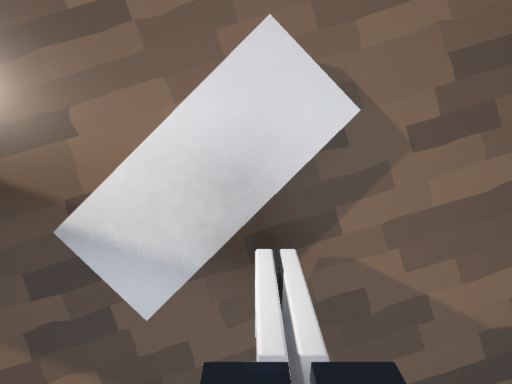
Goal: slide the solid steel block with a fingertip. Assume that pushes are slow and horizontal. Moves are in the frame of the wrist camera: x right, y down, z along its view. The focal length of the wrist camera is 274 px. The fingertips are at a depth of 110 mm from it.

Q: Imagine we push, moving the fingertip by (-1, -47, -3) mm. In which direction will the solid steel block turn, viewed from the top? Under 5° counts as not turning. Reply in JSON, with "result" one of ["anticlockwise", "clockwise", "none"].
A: {"result": "anticlockwise"}

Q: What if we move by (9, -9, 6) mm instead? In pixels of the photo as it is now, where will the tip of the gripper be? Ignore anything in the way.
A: (295, 247)

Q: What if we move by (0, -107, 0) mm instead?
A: (274, 7)

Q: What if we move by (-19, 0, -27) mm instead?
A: (218, 298)

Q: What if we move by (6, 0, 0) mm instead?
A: (289, 272)
